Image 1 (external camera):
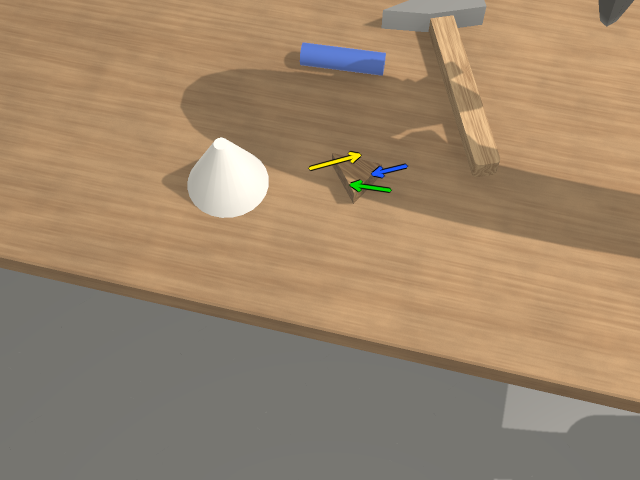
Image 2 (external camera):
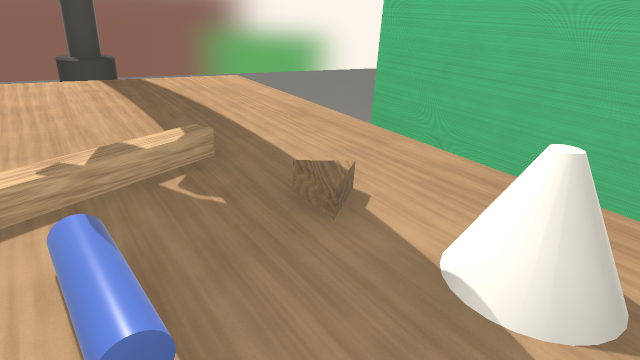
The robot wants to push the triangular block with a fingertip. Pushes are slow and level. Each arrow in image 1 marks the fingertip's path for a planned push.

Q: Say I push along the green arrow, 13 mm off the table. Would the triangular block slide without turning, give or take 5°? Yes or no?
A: No
